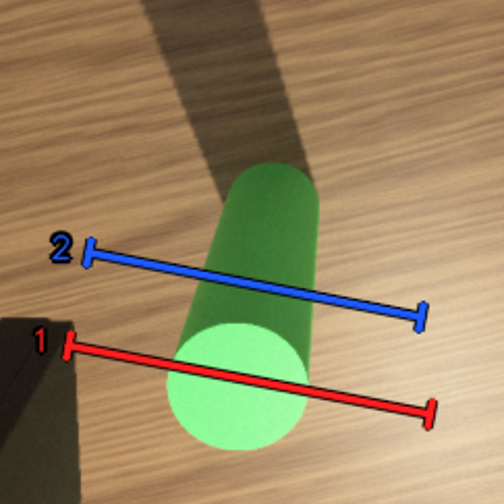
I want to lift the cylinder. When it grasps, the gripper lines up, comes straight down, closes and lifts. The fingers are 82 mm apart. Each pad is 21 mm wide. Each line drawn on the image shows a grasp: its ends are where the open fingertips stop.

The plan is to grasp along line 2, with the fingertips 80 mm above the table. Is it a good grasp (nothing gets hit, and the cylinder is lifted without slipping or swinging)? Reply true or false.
true
